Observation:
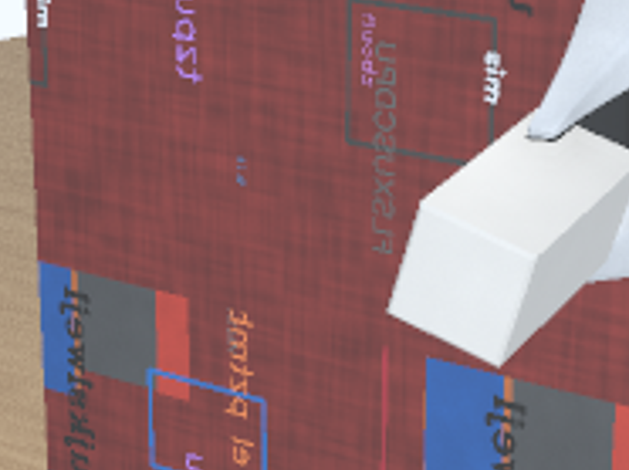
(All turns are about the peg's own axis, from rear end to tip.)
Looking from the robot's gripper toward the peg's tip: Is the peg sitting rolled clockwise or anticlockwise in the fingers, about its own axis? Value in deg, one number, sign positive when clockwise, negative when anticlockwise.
-20

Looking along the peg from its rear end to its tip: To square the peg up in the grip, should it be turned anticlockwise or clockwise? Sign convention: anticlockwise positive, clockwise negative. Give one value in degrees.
-20

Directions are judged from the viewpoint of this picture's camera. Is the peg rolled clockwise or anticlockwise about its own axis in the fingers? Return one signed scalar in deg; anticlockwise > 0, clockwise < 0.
-20

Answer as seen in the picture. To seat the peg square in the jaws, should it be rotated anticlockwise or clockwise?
Anticlockwise
